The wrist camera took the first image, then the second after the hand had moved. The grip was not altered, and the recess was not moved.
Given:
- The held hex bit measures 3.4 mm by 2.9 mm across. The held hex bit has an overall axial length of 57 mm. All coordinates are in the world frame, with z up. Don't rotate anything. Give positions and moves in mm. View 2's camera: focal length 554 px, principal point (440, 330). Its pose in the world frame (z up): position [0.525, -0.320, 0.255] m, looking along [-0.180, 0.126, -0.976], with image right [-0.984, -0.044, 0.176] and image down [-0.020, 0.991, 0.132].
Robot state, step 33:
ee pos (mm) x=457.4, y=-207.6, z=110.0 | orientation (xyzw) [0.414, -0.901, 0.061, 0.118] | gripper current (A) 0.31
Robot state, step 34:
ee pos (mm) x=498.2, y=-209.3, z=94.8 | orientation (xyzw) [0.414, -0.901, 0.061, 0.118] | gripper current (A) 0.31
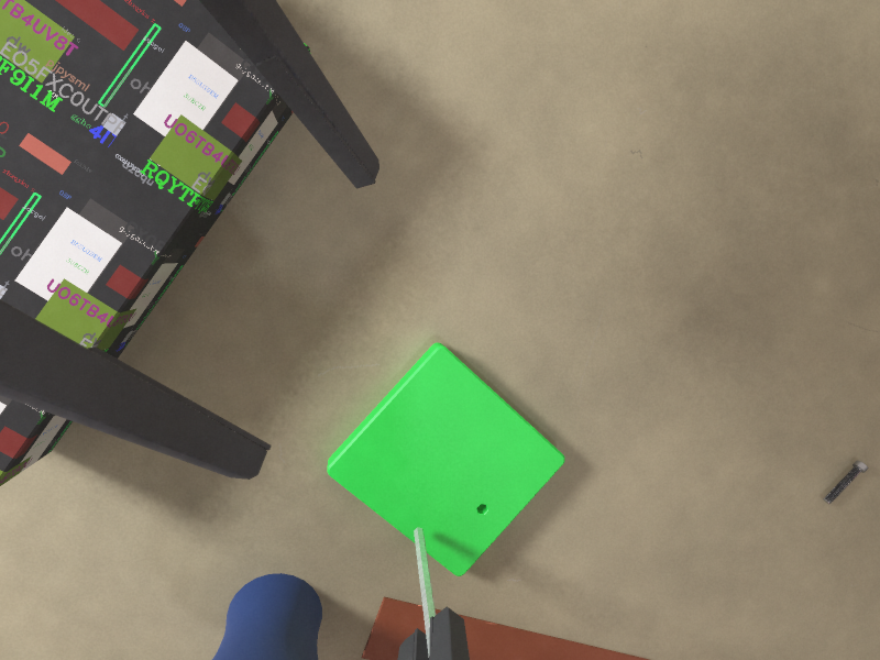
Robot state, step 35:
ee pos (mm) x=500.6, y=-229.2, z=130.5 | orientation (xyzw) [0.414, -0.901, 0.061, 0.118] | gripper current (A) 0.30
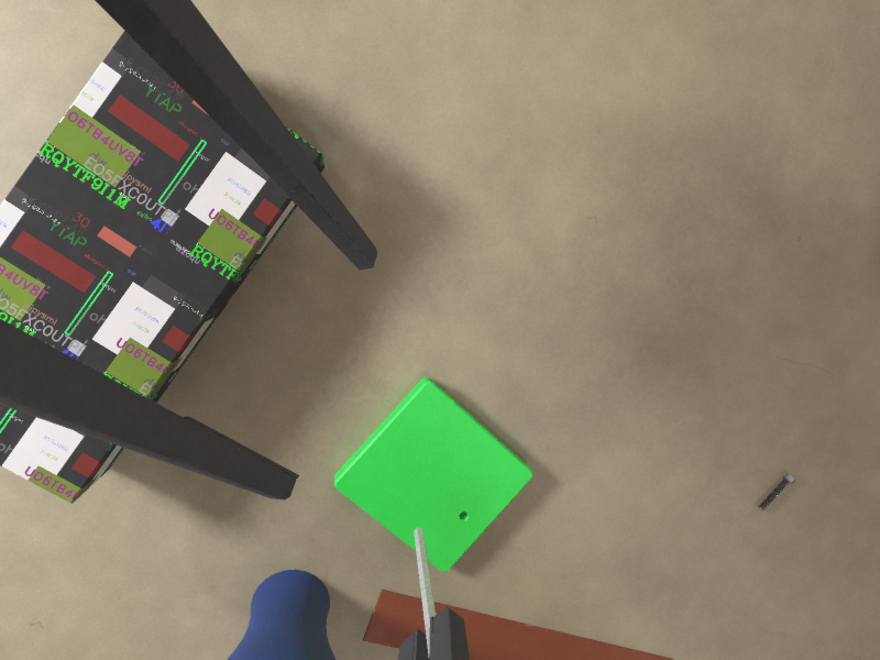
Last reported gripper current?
0.30 A

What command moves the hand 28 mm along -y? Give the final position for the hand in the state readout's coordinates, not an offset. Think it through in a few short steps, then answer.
Now at x=500.6, y=-229.2, z=130.5
Move by x=0.0, y=-28.0, z=0.0
x: 500.6 + 0.0 = 500.6
y: -229.2 - 28.0 = -257.2
z: 130.5 + 0.0 = 130.5
Final answer: x=500.6, y=-257.2, z=130.5

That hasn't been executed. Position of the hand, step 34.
x=498.2, y=-209.3, z=94.8
